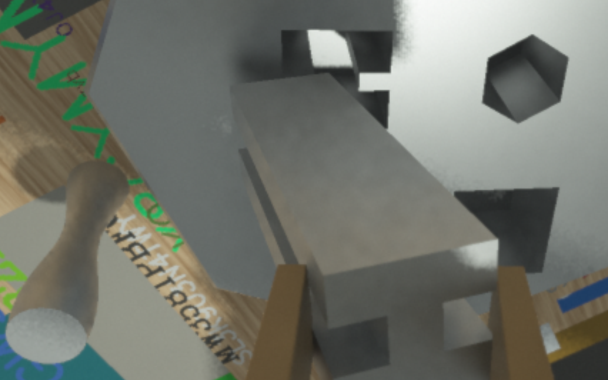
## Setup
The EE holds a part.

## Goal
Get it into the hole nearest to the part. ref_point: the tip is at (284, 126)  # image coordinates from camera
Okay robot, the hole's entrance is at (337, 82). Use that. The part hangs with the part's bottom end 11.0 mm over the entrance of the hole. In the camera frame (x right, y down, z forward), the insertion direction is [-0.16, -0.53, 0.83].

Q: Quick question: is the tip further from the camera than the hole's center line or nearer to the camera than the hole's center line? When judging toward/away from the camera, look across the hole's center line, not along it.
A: Further
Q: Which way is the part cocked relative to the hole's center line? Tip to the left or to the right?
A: Left
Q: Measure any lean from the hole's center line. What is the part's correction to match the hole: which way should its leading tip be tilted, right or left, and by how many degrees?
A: Right, 10 degrees
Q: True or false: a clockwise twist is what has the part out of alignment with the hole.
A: False
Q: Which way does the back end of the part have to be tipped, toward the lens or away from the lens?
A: Away from the lens
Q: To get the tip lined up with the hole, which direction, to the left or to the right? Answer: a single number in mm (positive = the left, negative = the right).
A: -17.7
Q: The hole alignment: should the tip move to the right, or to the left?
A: Right
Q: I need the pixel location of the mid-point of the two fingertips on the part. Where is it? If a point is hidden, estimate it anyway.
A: (400, 305)
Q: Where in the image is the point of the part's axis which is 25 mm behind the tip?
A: (302, 154)
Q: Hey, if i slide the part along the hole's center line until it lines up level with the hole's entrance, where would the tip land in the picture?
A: (283, 110)
